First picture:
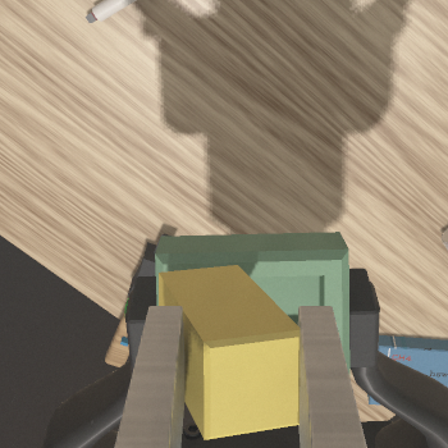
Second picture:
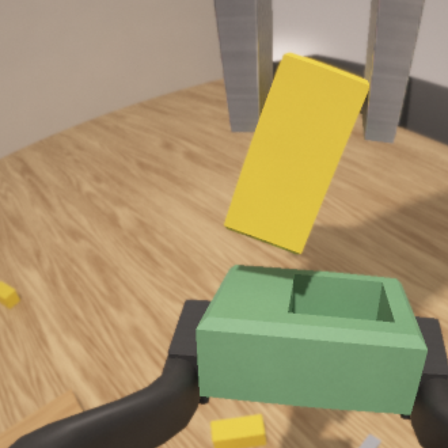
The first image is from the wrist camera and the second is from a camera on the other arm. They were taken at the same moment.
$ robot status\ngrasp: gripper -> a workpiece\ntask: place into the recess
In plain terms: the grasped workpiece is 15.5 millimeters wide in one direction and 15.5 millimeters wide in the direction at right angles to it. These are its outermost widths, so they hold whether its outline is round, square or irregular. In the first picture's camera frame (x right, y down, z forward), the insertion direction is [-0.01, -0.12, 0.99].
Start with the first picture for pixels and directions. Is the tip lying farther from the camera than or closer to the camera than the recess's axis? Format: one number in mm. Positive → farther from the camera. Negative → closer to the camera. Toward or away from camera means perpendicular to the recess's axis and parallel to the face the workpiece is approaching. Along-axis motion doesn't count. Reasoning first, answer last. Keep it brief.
The first picture: tip at (198, 306), recess at (277, 322)
The second picture: tip at (266, 231), recess at (340, 295)
Let g be the gap along the axis, d the offset away from the first picture's camera, and s the offset to the right in the first picture
s ≈ -15.8 mm
In the first picture it looks -5.1 mm out along the axis: 0.35 g + 0.93 d + 0.12 s = -5.1
In the second picture it looks 11.4 mm out along the axis: 0.92 g - 0.4 d + 0.03 s = 11.4
Solving: g = 9.8 mm, d = -7.1 mm
=> -7.1
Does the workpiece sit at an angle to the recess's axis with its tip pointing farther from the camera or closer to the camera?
Closer
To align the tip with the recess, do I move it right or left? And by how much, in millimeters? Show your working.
Tip at (198, 306), recess at (277, 322)
Gap along the axis ≈ 9.8 mm
Pushed straight in, it lands at (200, 290)
Its miss has a component of 77.1 px left
Scale that way ≈ 4.89 px/mm
Offset = 77.1 / 4.89 = 15.8 mm
=> Right, 15.8 mm
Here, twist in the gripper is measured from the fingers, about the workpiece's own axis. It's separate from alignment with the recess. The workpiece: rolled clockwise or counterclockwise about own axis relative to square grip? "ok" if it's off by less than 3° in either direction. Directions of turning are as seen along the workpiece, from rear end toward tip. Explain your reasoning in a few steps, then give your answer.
Across its tip, its midline runs from (162, 310) to (232, 302)
Square in the fingers, that would run from (162, 310) to (232, 302)
So it's rolled about 0°
=> ok
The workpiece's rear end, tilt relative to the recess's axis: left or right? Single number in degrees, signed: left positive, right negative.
-17
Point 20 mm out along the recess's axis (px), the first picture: (283, 361)
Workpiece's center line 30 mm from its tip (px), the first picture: (245, 372)
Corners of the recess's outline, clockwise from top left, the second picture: (294, 274), (382, 282), (395, 322), (287, 312)
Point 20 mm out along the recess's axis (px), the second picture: (351, 195)
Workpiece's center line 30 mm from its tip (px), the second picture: (319, 92)
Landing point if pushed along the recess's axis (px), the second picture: (265, 275)
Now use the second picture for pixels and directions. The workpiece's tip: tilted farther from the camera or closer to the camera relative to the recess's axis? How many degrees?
Farther, 2°
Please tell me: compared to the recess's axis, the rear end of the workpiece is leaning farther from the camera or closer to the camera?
Closer
